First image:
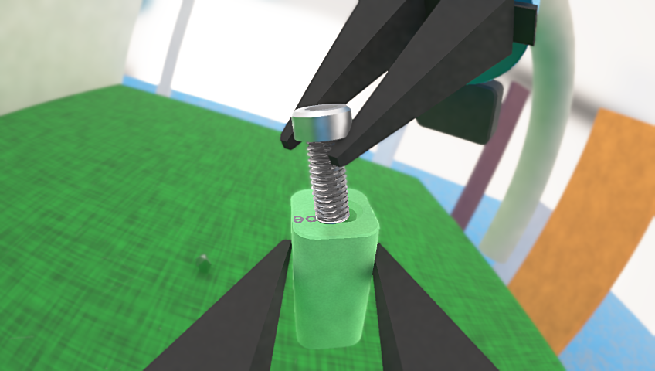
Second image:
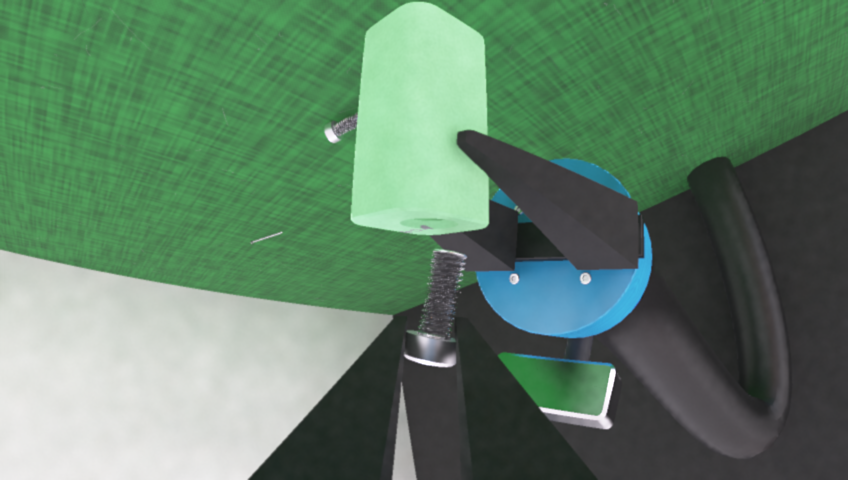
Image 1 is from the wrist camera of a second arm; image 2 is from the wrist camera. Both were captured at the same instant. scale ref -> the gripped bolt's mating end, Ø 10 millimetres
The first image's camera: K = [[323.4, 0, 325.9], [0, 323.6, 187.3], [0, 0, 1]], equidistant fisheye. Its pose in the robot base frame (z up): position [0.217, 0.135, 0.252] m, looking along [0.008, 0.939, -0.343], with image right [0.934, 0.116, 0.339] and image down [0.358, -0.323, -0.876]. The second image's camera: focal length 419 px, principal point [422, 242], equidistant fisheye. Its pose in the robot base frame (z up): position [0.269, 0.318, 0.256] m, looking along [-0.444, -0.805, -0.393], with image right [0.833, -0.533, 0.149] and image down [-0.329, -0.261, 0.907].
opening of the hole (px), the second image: [428, 223]
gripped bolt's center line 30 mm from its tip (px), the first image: [321, 111]
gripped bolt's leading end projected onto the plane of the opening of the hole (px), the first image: [331, 233]
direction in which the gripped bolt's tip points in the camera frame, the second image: [0.19, -0.97, 0.12]
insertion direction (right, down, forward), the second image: [0.02, -0.99, 0.13]

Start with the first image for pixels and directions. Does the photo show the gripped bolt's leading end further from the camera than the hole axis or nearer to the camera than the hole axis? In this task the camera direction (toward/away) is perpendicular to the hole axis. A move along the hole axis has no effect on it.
nearer
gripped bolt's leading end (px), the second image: [450, 252]

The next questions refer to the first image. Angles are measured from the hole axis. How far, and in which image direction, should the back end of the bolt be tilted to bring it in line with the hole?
8.3° to the right

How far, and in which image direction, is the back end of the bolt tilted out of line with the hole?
8.3° to the left
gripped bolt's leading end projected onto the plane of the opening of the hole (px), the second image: [450, 232]

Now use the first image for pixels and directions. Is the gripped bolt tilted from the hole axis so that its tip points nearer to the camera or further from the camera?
nearer

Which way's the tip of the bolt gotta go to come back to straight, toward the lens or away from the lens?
Away
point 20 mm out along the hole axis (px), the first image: [344, 153]
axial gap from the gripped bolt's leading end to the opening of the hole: 5.8 mm
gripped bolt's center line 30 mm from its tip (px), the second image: [429, 357]
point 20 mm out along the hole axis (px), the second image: [427, 303]
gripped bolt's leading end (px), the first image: [332, 216]
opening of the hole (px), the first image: [340, 209]
